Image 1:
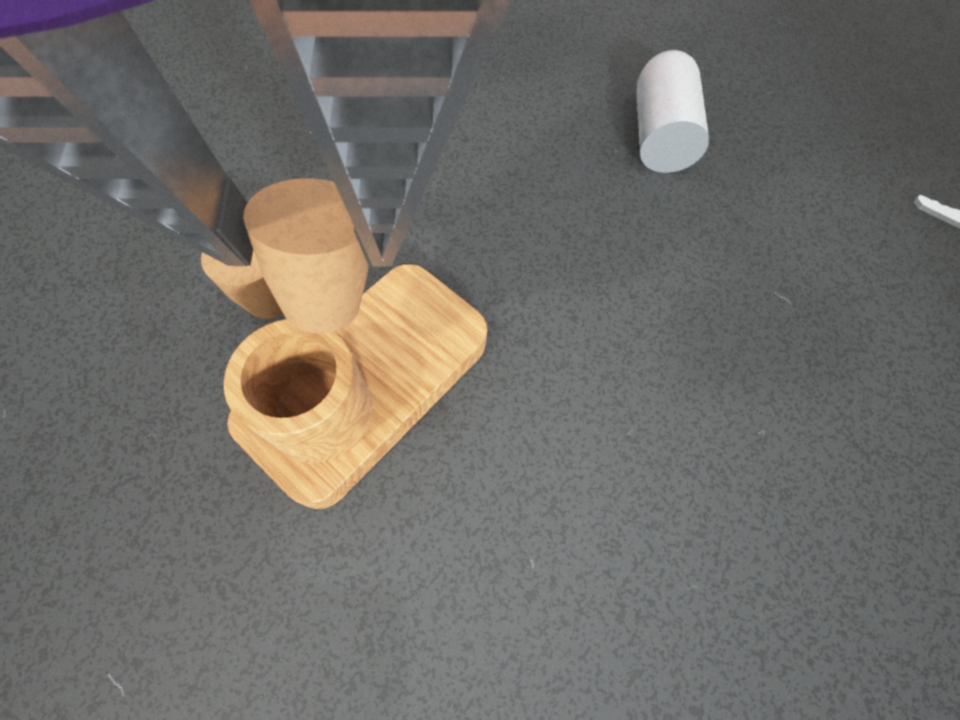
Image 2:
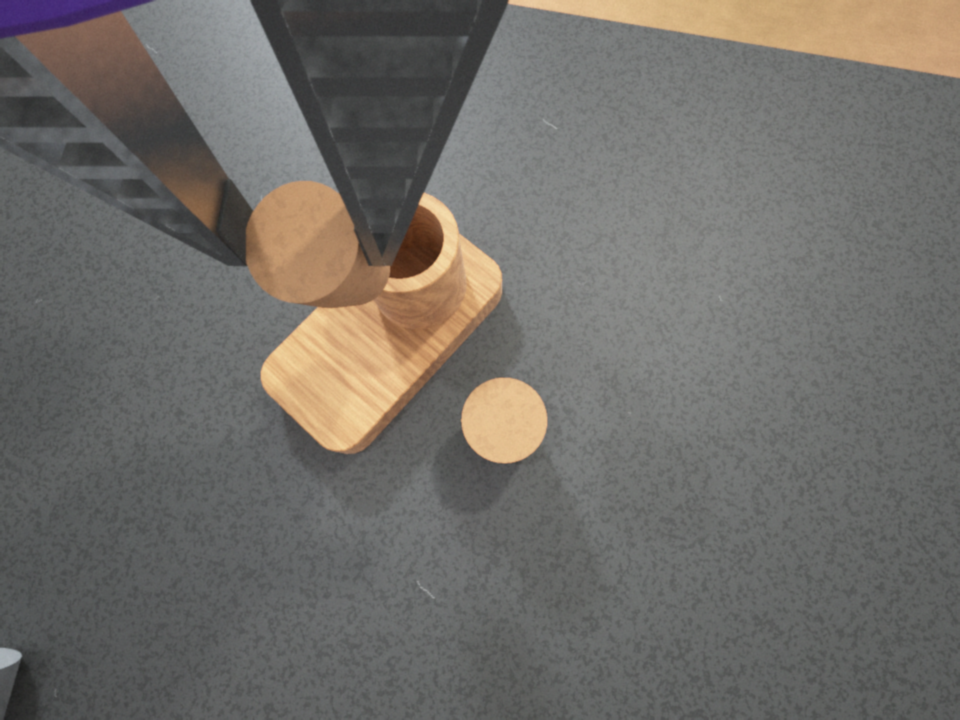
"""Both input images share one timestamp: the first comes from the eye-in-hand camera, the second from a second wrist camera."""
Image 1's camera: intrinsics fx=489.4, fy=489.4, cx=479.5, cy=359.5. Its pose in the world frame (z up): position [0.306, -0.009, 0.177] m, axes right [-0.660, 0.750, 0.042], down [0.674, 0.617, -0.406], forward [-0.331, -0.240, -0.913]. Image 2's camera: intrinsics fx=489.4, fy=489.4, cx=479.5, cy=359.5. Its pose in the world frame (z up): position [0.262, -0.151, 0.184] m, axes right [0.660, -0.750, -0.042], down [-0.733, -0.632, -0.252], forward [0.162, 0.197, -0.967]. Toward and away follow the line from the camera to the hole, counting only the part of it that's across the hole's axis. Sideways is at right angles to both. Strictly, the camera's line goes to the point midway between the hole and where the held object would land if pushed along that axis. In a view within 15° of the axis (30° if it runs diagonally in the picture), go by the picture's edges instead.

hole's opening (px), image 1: (289, 373)
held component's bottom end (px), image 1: (321, 305)
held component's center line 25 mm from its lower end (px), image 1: (311, 231)
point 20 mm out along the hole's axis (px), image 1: (263, 341)
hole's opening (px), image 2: (401, 239)
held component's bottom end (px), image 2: (355, 270)
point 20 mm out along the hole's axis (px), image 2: (387, 203)
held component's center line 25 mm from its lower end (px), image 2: (311, 247)
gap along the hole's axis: 11.7 mm
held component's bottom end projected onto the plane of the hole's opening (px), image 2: (366, 286)
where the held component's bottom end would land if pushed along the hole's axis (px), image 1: (331, 325)

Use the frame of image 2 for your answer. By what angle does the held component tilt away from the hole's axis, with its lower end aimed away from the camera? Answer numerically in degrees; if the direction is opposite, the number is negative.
8

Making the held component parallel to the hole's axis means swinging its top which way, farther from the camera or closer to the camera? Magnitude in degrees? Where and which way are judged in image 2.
farther, 8 degrees

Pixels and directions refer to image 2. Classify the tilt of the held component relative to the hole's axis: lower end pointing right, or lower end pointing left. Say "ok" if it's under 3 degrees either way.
right

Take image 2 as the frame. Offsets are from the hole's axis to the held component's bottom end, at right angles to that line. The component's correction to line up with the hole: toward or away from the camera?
Away

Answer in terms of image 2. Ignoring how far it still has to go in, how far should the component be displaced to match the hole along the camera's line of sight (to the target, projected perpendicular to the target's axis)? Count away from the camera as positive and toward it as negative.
+9.0 mm

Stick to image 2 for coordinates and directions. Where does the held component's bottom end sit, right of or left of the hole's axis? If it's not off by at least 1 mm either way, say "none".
left
